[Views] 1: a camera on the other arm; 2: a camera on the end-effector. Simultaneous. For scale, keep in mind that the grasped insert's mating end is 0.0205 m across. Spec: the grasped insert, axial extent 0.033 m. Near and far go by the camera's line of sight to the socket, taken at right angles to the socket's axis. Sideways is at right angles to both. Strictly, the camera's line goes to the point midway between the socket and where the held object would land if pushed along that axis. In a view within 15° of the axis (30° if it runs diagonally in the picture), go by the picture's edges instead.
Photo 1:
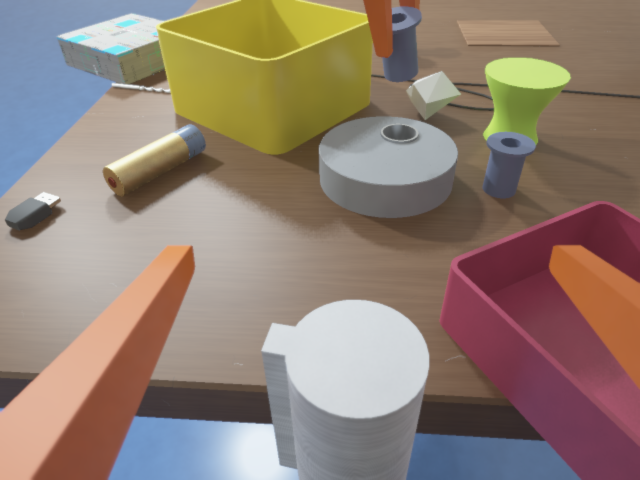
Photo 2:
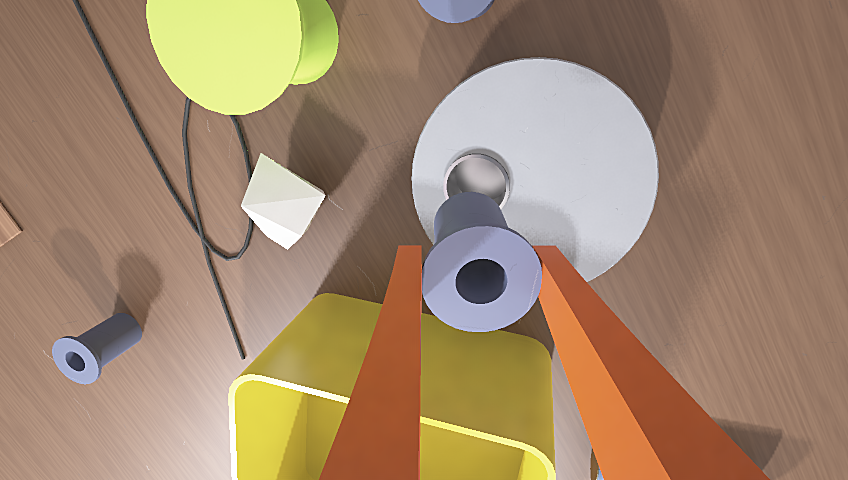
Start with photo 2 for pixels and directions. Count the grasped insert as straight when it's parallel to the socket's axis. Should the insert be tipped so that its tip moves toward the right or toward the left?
Its tip should move toward the right.
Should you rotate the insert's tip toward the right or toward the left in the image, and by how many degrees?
Toward the right, 13°
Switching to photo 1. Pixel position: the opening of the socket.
(399, 132)
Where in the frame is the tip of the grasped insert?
(401, 72)
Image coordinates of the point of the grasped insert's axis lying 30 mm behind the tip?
(396, 24)
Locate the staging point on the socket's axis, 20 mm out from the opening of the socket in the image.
(402, 103)
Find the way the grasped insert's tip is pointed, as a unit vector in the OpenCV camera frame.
[0.21, 0.65, 0.73]
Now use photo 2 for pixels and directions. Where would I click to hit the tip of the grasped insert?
(468, 225)
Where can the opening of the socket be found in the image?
(475, 187)
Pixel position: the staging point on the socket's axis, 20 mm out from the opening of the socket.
(468, 201)
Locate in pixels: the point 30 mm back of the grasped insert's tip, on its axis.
(479, 274)
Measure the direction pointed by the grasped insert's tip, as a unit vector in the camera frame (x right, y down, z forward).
[0.00, -0.42, 0.91]
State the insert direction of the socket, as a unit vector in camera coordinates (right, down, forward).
[0.22, -0.34, 0.92]
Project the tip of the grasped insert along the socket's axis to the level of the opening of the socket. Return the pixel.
(483, 191)
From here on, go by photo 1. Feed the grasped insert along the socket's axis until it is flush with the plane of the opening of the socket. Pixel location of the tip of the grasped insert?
(395, 133)
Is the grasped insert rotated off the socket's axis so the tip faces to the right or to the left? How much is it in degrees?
Right, 9 degrees
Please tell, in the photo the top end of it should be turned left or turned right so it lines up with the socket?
right
